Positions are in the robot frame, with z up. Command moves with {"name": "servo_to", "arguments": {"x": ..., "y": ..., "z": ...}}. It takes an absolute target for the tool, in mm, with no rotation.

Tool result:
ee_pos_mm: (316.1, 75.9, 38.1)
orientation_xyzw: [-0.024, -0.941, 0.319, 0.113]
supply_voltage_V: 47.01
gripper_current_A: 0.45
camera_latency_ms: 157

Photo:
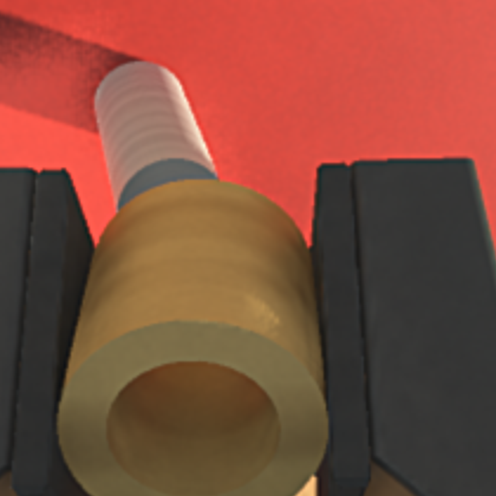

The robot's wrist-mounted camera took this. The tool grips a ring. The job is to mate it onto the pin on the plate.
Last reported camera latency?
157 ms

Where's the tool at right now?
(316.1, 75.9, 38.1)
